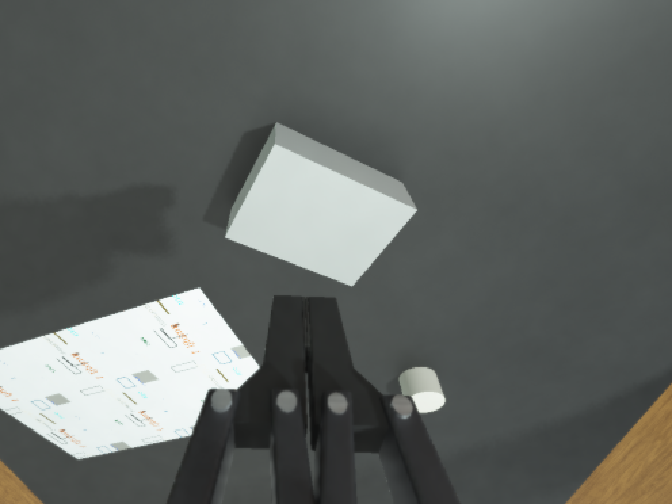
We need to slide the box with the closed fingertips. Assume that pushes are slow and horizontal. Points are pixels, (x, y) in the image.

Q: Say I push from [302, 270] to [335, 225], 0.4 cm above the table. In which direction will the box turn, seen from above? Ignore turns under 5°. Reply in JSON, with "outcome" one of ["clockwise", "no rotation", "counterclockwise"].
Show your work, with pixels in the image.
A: In the image, it goes mostly up.
The center of mass is at [316, 208]. Projected to the push's height, it's at [315, 198].
The push's line passes right of the center of mass.
Pushing up, right of the center of mass, turns it counterclockwise.
Answer: {"outcome": "counterclockwise"}
